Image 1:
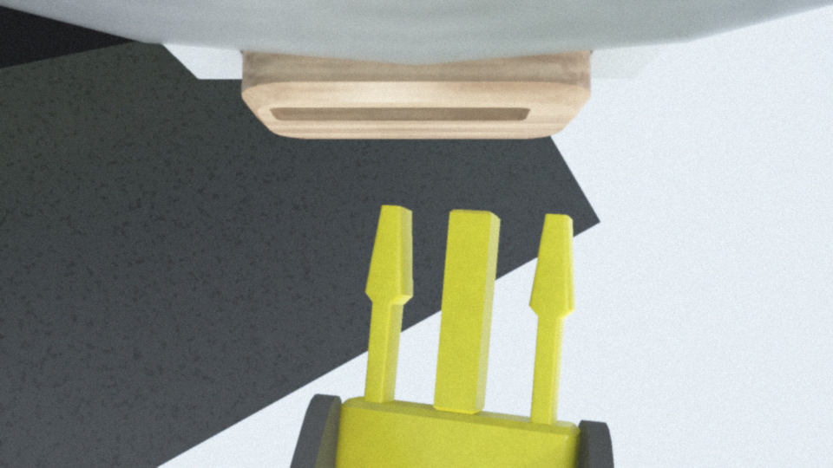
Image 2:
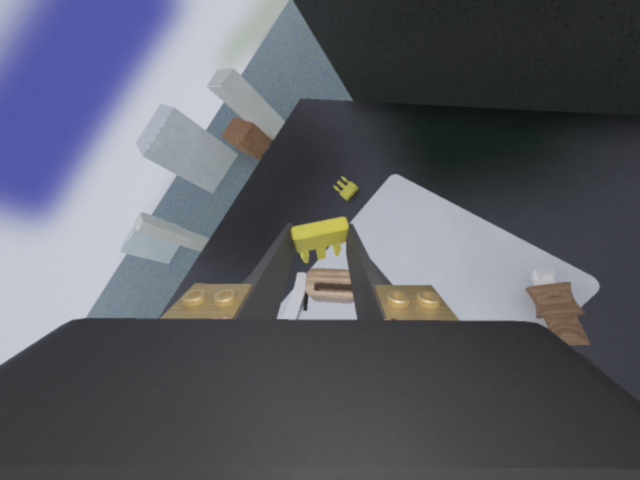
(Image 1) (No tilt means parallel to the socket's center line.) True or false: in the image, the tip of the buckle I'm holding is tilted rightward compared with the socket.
True

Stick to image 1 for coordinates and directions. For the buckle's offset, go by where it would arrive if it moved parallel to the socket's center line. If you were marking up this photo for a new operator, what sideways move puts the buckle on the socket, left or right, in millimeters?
Left, 10.2 mm

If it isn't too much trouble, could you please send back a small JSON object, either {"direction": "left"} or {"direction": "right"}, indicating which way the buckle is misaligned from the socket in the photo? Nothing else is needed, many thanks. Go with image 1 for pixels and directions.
{"direction": "right"}

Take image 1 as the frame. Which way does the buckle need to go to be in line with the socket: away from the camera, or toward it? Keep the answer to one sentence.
It needs to go toward the camera.

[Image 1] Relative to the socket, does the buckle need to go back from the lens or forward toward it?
Forward toward the lens, 23.4 mm.

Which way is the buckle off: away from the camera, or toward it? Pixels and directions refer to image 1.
away
